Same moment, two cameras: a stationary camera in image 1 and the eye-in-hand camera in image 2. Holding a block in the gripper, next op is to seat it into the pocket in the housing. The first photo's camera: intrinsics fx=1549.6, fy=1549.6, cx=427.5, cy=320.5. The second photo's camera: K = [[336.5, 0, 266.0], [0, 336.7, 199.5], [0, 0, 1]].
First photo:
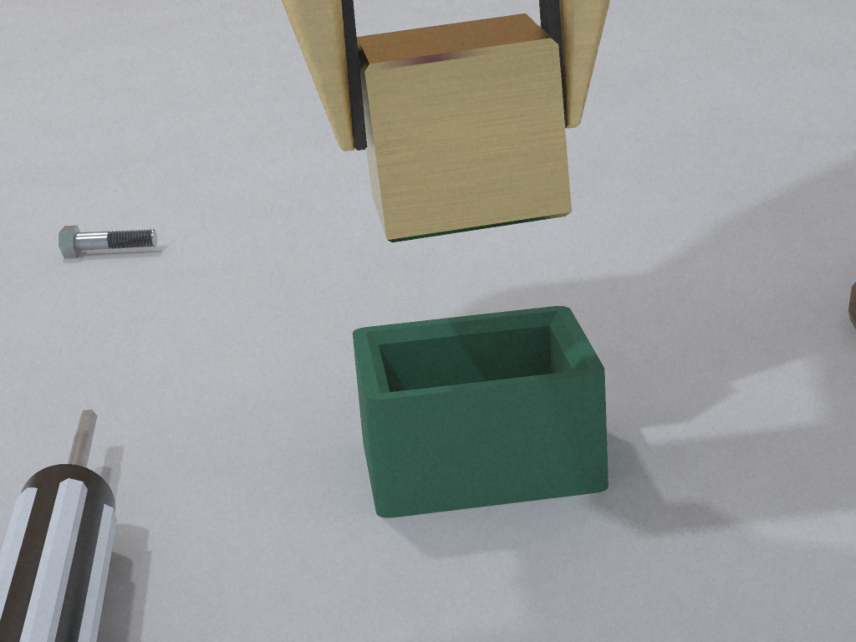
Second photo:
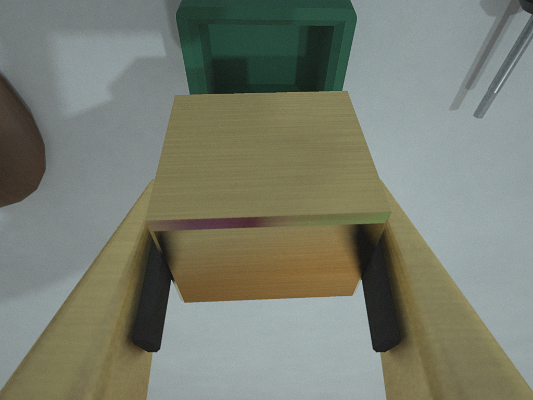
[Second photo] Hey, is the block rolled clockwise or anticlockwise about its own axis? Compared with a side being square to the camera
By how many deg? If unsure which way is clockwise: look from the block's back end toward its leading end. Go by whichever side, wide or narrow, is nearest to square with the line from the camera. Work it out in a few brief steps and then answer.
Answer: Across its leading end, its midline runs from (191, 142) to (331, 138)
Square to the camera, that would run from (192, 143) to (332, 136)
So it's rolled about 2° clockwise
Final answer: clockwise, 2°
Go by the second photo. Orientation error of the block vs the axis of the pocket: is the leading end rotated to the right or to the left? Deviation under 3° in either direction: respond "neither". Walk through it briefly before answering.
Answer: Leading end at (262, 140)
30 mm back along its center line: (269, 266)
If it were straight, that would be at (261, 267)
The difference has a component of 8.3 px to the right
At about 6.56 px/mm, that's 8.3 / 6.56 = 1.3 mm
Its back end leans asin(1.3 / 30) = 2° that way, so its leading end points to the left
Final answer: neither
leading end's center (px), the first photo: (469, 210)
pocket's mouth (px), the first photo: (473, 349)
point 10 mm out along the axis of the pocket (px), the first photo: (469, 298)
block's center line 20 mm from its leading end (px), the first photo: (457, 98)
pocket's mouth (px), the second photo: (265, 76)
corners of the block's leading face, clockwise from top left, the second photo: (182, 96), (340, 92), (325, 174), (199, 177)
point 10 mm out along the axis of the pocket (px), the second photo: (265, 98)
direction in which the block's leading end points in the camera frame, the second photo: [-0.04, -0.76, 0.65]
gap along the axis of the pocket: 26.7 mm
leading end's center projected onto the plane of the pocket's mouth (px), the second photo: (262, 73)
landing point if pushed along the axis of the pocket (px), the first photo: (478, 351)
